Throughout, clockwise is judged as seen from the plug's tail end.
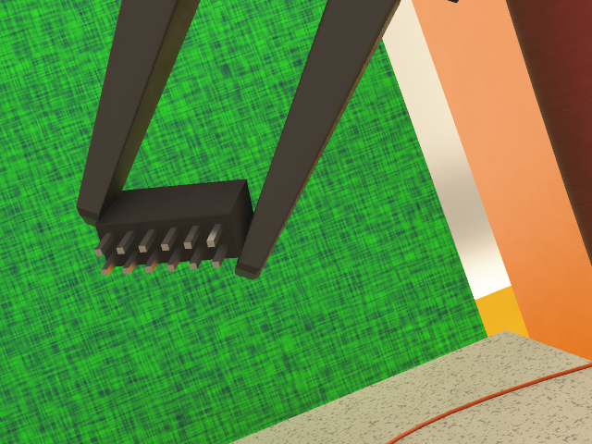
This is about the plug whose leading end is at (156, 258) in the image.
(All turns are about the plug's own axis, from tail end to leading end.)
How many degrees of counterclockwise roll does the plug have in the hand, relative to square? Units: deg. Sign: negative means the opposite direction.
-26.4
